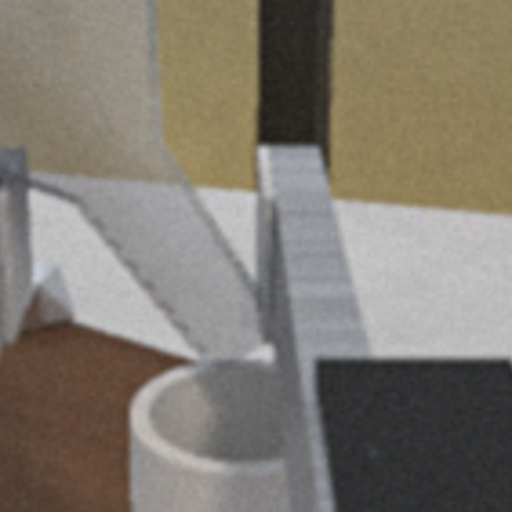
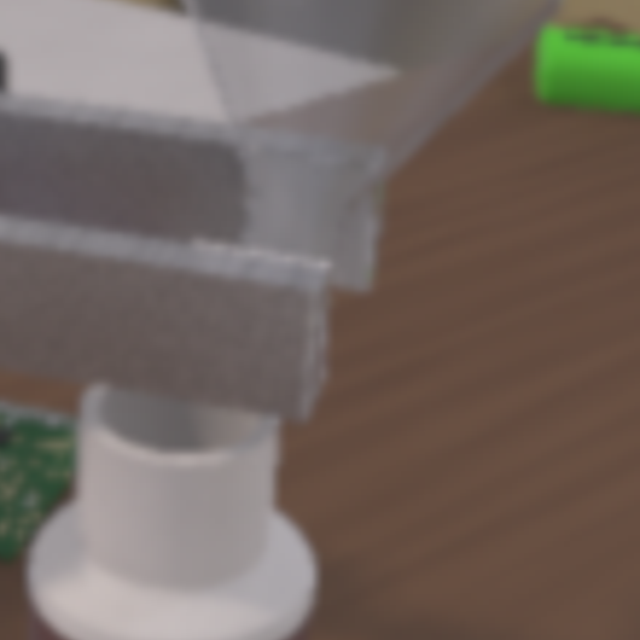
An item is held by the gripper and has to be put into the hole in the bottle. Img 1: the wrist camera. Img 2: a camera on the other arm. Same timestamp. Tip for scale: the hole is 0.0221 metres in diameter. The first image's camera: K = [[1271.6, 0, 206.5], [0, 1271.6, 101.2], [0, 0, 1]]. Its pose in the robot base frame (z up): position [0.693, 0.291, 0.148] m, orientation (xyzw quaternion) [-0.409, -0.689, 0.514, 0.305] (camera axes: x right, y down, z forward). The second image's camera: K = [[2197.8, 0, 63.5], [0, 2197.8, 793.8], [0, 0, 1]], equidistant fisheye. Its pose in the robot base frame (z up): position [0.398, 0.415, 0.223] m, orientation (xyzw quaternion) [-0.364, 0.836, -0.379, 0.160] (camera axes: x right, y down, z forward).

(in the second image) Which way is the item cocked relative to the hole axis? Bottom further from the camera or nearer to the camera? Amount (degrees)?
33 deg nearer
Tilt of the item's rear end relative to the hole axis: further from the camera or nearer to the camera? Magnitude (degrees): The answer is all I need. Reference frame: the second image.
33 deg further
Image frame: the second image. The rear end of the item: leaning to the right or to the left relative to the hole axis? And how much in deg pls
10 deg right
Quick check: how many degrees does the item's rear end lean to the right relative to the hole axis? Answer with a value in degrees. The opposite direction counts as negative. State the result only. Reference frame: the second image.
10
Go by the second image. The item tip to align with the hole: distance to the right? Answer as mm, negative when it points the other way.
-9.9
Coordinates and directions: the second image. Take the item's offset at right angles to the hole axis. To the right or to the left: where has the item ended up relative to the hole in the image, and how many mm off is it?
To the right, 9.9 mm
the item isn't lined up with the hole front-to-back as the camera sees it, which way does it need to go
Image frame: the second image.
back, away from the camera
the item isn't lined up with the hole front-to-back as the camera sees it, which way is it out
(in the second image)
forward, toward the camera
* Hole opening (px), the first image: (240,412)
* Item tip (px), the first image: (241,341)
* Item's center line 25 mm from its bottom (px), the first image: (128,186)
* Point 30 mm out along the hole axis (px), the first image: (242,178)
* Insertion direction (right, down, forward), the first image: [0.00, 0.96, 0.29]
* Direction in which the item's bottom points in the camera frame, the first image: [0.56, 0.80, 0.19]
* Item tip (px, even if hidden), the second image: (254,398)
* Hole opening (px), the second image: (179,410)
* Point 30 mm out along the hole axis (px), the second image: (188,211)
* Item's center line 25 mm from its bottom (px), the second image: (297,217)
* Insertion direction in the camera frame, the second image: [-0.01, 0.75, 0.66]
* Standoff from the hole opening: 4.2 mm
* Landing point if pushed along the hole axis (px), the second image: (252,425)
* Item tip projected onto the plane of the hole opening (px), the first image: (241,370)
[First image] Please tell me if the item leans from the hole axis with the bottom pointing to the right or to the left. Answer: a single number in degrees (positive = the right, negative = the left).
34
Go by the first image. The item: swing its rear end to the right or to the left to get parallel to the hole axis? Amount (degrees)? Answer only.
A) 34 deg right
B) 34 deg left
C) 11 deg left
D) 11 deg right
A
